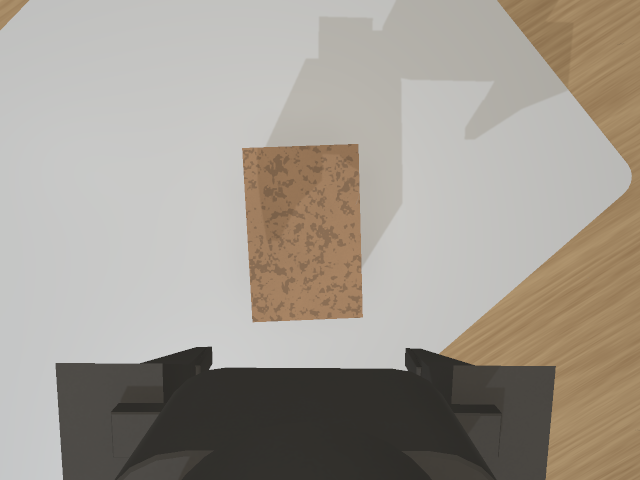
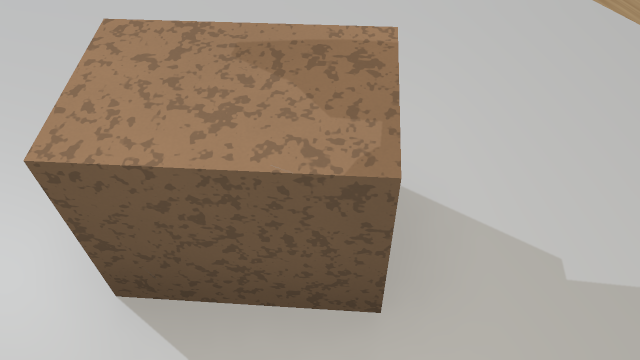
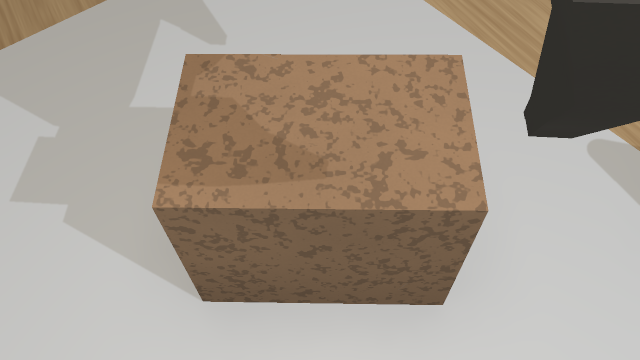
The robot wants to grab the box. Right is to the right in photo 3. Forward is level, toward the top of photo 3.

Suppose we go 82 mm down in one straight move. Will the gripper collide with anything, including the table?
No.
